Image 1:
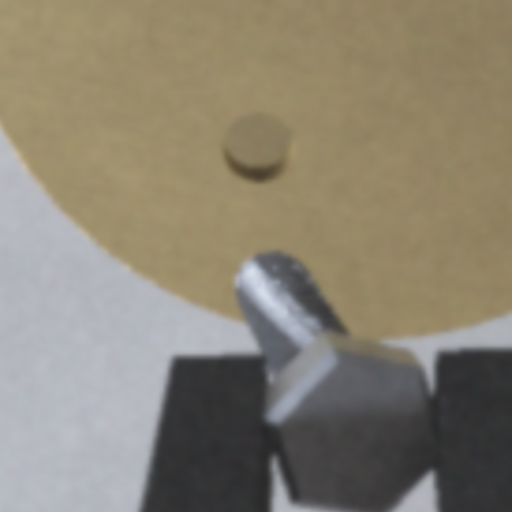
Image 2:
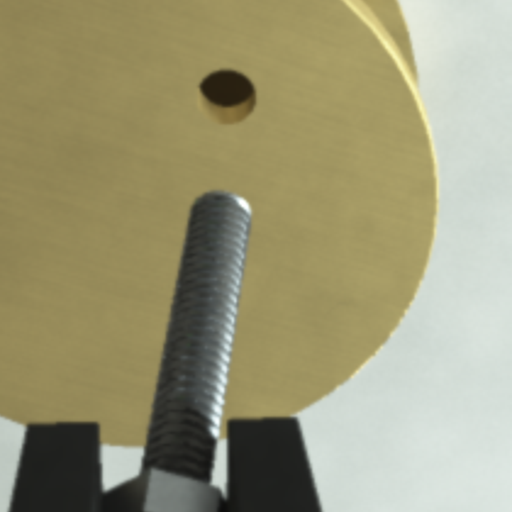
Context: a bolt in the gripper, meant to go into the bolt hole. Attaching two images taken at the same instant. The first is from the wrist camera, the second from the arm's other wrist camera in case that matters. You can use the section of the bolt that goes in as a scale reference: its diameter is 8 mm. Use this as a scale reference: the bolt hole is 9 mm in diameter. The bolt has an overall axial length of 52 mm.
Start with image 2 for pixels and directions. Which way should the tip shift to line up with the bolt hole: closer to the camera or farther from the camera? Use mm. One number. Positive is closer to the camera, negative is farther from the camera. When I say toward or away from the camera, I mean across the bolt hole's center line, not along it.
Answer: -3
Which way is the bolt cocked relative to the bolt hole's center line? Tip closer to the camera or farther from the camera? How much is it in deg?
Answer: 11° closer
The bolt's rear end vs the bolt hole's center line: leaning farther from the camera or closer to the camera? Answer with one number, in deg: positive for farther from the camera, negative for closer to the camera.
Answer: 11
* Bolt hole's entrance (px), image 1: (259, 147)
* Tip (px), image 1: (272, 286)
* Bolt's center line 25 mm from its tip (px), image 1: (307, 348)
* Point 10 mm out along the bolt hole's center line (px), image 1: (261, 175)
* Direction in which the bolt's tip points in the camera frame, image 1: [-0.22, -0.26, 0.94]
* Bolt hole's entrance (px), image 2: (226, 97)
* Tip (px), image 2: (221, 212)
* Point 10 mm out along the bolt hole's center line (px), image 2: (225, 129)
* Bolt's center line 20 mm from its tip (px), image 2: (201, 328)
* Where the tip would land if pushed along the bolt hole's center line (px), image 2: (225, 81)
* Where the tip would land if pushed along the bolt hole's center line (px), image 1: (261, 167)
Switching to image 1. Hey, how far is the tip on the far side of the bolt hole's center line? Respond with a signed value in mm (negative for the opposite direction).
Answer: 3
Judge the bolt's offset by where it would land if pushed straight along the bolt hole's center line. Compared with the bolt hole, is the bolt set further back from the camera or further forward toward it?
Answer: Further back
